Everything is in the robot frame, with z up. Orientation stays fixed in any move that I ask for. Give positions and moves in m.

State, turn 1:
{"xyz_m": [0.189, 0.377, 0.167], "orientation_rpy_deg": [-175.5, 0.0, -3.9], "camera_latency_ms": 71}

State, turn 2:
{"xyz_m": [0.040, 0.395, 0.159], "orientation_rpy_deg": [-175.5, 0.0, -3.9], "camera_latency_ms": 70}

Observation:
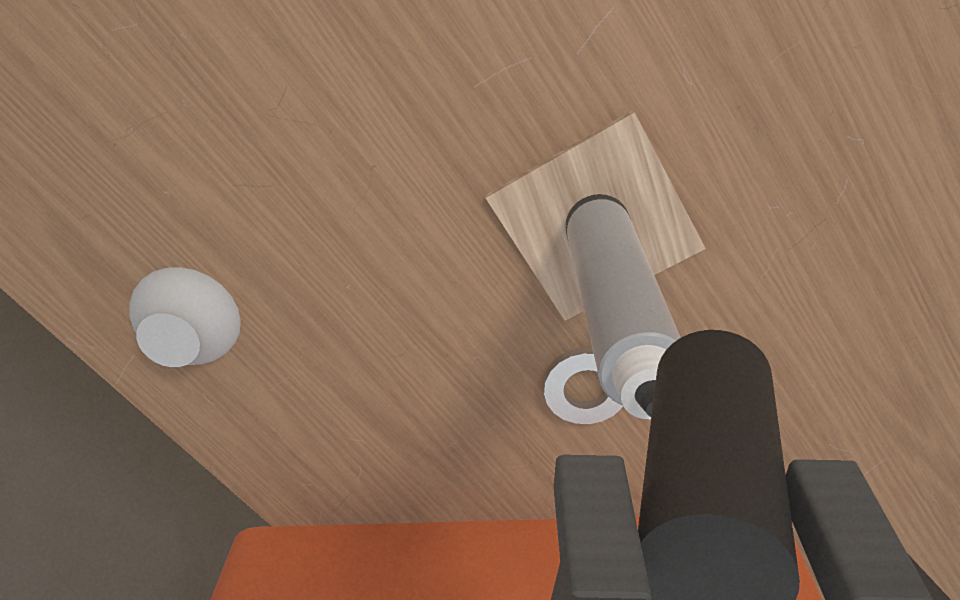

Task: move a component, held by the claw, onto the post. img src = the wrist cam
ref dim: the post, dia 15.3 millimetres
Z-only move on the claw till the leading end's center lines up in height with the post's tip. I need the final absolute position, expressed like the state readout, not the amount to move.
[0.040, 0.395, 0.137]

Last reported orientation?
[-175.5, 0.0, -3.9]

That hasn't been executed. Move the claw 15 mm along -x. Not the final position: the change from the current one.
[-0.015, 0.000, 0.000]
